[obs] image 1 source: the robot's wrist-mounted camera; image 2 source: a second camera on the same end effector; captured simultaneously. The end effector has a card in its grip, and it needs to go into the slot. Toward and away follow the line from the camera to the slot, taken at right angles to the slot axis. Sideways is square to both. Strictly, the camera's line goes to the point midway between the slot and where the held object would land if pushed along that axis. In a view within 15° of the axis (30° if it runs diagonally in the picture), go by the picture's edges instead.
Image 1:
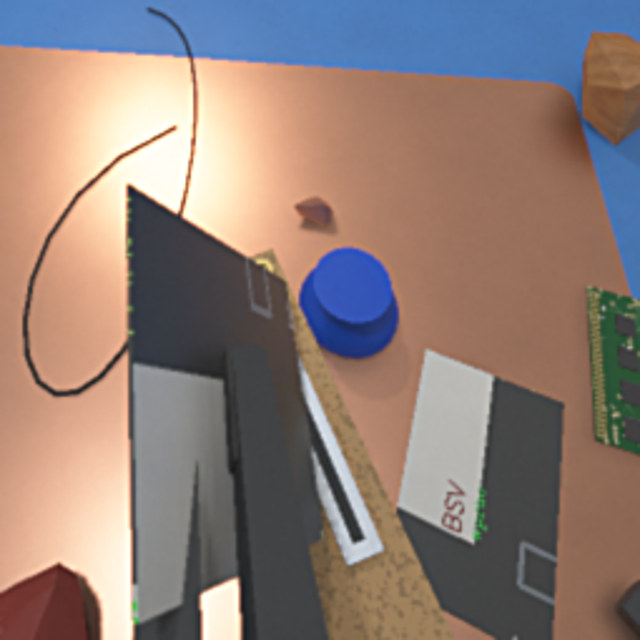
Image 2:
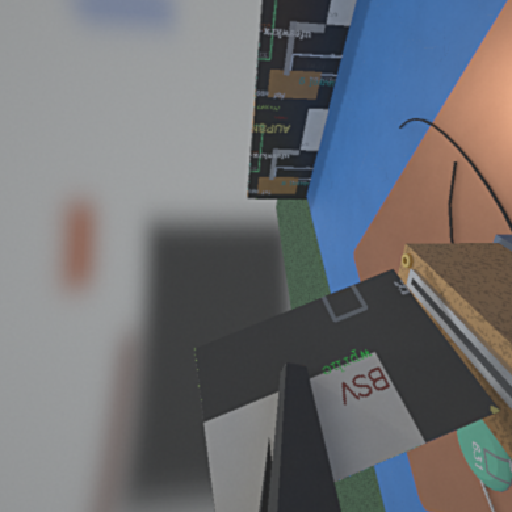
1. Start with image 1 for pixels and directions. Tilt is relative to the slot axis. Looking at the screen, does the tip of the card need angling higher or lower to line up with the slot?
Lower

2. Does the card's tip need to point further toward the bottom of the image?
Yes

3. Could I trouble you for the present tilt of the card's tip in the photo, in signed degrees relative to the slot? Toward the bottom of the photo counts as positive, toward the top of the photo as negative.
-10.4°

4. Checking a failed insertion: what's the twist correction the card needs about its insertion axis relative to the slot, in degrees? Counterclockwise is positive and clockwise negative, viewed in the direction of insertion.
17.7°

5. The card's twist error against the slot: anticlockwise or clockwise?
The twist error is clockwise.

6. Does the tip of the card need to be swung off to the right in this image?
No.

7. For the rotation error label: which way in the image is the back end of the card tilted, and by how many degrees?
Left, 19.1°
